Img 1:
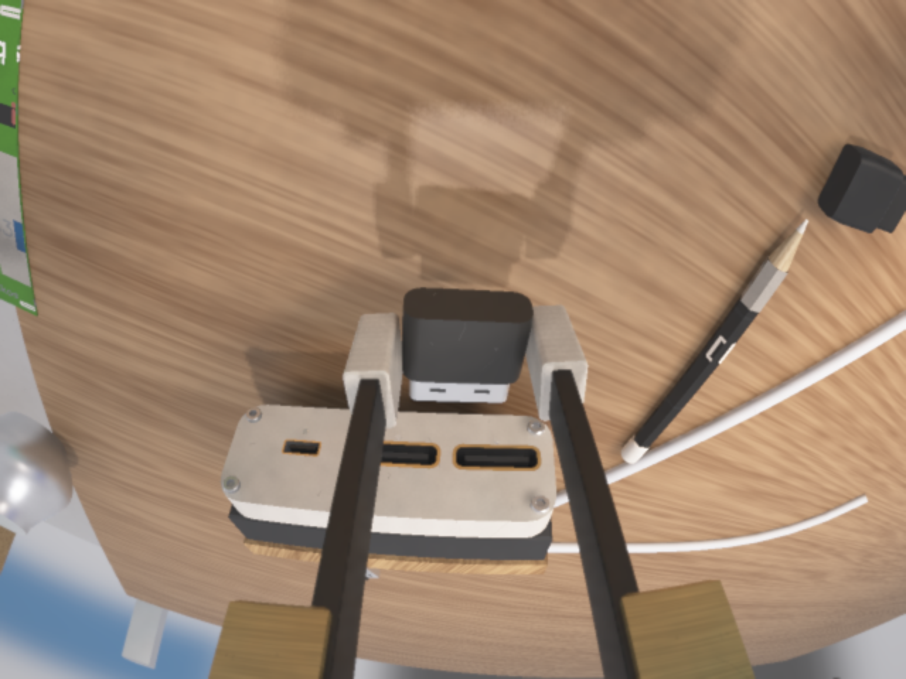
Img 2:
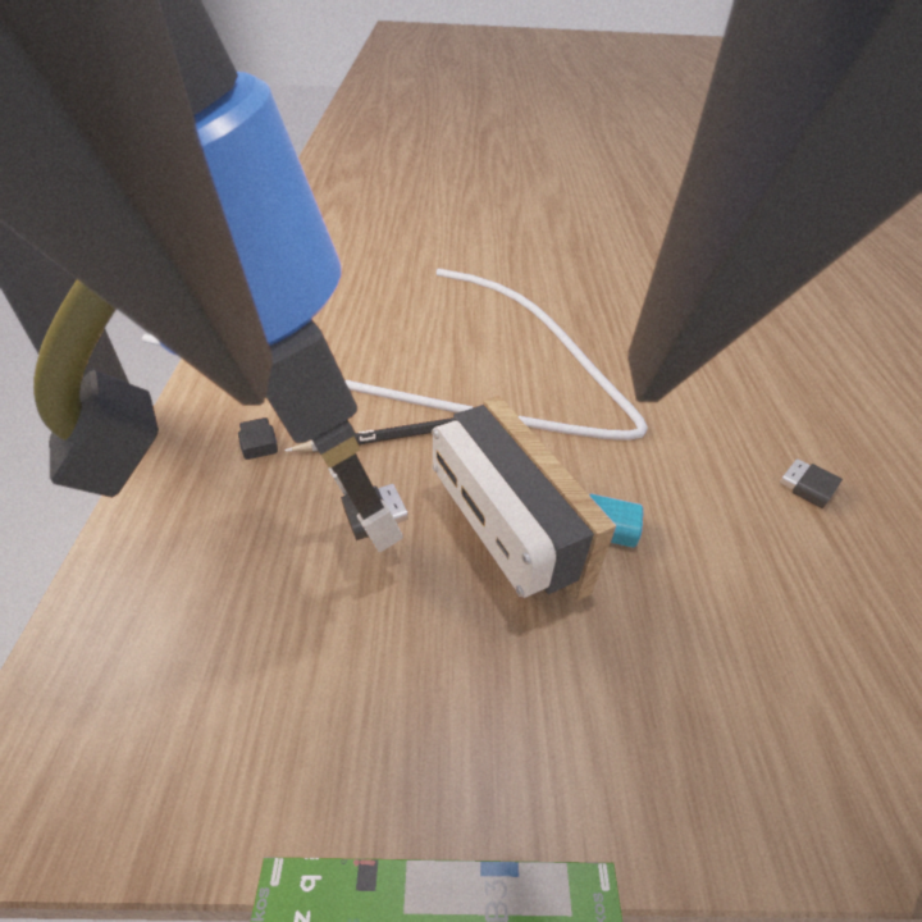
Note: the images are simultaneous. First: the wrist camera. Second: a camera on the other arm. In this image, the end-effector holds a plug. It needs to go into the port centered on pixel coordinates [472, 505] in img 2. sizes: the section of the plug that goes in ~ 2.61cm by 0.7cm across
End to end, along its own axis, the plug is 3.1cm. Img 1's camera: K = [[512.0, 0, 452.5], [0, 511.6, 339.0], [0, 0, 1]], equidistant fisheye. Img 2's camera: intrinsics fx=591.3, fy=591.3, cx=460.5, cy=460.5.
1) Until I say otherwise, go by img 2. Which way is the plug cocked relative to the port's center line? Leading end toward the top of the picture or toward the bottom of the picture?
down
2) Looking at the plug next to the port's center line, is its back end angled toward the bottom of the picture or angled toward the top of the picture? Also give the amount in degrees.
1.9 degrees up
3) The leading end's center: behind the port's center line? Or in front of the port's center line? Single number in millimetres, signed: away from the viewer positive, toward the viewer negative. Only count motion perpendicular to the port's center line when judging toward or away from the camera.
11.8
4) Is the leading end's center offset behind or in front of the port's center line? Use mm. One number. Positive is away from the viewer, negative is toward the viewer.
11.8
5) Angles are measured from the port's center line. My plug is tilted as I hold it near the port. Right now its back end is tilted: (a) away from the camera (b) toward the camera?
a
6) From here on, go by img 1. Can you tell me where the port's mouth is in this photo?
[396, 453]
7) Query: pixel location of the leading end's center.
[458, 391]
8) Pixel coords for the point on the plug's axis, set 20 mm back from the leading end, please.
[464, 338]
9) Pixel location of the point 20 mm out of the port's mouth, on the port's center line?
[389, 419]
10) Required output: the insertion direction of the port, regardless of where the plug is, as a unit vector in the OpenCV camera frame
[0.01, 0.69, 0.72]
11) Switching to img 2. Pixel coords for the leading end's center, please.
[400, 501]
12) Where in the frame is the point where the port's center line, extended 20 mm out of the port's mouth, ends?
[441, 517]
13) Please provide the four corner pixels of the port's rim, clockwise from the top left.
[462, 485], [484, 517], [483, 526], [461, 494]
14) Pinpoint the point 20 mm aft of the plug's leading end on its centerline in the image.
[366, 512]
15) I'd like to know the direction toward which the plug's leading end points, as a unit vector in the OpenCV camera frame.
[0.92, -0.29, 0.27]
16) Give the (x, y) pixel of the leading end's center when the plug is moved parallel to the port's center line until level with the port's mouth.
[456, 481]
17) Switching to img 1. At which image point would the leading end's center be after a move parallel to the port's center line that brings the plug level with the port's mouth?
[458, 458]
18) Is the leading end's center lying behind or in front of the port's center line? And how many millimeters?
4.1 mm in front
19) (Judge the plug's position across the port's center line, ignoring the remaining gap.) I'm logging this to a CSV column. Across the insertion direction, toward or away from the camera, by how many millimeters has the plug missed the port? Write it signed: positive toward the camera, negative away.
4.1
